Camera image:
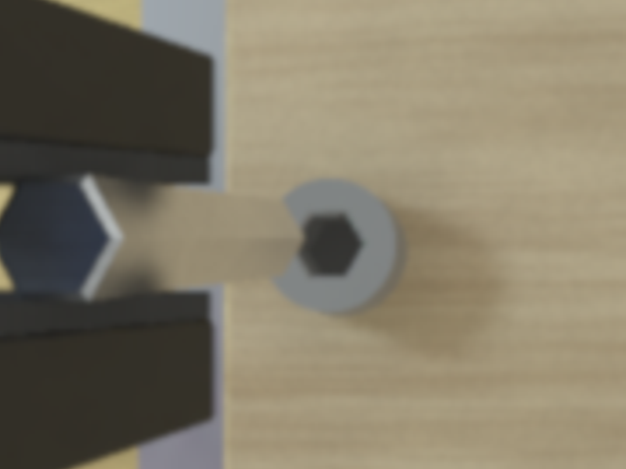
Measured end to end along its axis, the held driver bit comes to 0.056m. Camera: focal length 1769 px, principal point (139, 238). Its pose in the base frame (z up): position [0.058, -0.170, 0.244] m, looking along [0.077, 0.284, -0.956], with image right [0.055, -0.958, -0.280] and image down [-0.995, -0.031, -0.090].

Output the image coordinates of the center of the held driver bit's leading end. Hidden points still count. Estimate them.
(262, 237)

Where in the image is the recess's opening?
(328, 245)

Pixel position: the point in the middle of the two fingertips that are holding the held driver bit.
(118, 237)

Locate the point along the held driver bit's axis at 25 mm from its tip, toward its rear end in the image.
(193, 237)

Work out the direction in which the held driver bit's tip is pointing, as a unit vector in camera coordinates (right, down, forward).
[0.24, 0.00, 0.97]

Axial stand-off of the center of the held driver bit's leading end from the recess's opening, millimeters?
Unclear from nearly end-on: about 24 to 42 mm. A side view would help.

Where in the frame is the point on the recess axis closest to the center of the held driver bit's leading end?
(239, 202)

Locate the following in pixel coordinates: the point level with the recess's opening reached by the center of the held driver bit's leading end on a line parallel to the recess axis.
(346, 273)

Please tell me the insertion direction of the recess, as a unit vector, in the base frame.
[0.00, 0.00, -1.00]

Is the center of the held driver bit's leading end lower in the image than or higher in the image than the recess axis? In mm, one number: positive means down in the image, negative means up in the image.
2.8

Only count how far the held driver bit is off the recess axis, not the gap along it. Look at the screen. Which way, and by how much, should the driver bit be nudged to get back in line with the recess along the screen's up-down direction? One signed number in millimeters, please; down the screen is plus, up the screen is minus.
-2.8 mm

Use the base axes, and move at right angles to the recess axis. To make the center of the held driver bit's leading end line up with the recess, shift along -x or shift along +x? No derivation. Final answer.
+x

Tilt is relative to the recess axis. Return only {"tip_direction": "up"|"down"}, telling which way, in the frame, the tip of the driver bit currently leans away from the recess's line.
{"tip_direction": "up"}

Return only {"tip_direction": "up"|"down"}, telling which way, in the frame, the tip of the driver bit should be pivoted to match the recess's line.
{"tip_direction": "down"}

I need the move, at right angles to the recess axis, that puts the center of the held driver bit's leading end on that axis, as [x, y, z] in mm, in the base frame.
[2.7, 2.0, 0.0]

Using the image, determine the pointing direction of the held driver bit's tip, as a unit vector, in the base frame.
[0.09, 0.04, -1.00]

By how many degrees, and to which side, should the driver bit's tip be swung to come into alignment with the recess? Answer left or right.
2 degrees, right

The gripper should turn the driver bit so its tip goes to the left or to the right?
So the tip goes to the right.

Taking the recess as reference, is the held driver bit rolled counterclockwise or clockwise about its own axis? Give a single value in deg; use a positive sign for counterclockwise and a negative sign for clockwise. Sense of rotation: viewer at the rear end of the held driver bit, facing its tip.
-1

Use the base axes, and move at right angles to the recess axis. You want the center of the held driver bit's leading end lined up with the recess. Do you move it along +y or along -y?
+y
